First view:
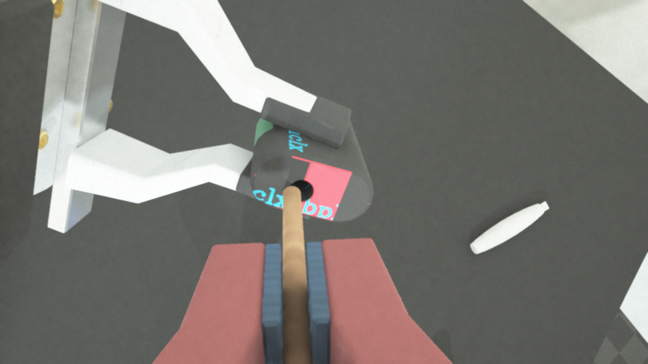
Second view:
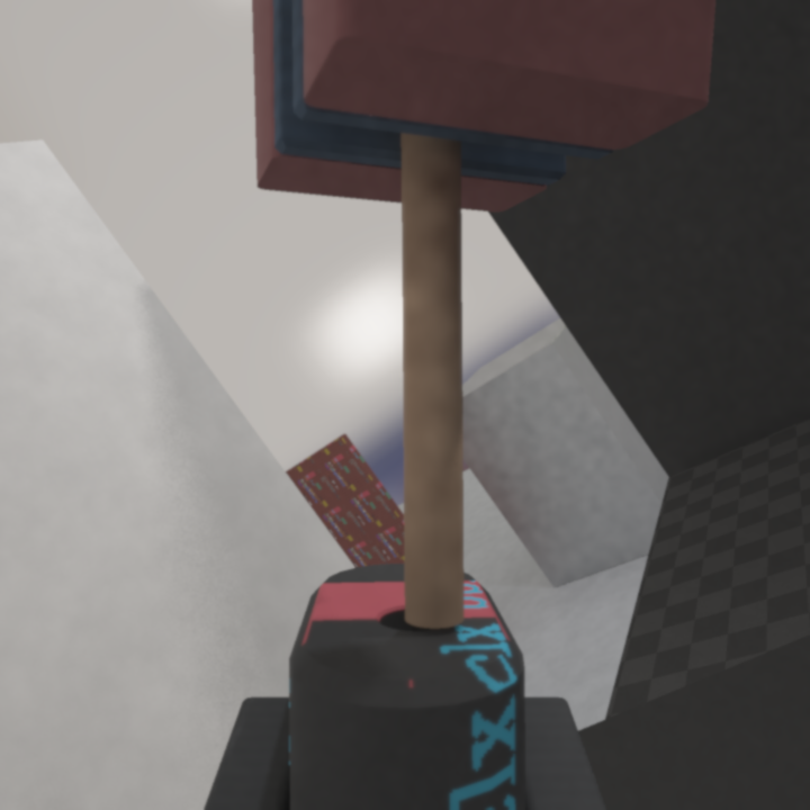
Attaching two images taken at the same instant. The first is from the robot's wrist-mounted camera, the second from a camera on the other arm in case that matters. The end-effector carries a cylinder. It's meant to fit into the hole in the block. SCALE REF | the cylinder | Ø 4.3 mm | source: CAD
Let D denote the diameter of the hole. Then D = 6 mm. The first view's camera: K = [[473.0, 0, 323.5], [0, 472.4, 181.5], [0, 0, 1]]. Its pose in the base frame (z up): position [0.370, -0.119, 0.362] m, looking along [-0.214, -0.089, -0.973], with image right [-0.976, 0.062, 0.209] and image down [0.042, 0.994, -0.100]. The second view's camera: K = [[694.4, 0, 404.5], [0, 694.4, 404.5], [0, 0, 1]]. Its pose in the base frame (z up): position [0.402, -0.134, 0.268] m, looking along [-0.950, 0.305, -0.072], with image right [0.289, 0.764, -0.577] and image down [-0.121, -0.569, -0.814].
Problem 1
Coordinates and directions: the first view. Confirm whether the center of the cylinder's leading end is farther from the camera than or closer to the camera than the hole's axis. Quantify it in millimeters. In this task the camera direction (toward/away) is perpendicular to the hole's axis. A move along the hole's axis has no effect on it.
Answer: 0 mm
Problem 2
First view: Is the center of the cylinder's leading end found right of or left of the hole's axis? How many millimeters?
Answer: Left, 2 mm
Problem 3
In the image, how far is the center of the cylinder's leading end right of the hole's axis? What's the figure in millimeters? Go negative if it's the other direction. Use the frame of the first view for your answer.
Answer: -2
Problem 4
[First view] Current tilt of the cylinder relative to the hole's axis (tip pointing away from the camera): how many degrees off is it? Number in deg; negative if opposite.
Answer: 0
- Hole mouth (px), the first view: [301, 191]
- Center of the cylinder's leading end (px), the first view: [291, 194]
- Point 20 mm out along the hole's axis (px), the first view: [304, 240]
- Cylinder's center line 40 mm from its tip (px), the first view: [296, 317]
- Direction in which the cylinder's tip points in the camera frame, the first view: [-0.08, -0.48, 0.87]
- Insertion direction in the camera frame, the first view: [-0.08, -0.48, 0.87]
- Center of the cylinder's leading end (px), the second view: [434, 618]
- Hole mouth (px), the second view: [419, 617]
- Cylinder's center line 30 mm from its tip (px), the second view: [431, 199]
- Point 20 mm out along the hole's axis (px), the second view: [417, 349]
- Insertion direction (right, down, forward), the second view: [0.01, 1.00, 0.01]
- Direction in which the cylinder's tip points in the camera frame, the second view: [0.01, 1.00, 0.01]
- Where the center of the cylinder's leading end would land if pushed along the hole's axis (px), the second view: [434, 626]
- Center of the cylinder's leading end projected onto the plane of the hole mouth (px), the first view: [291, 192]
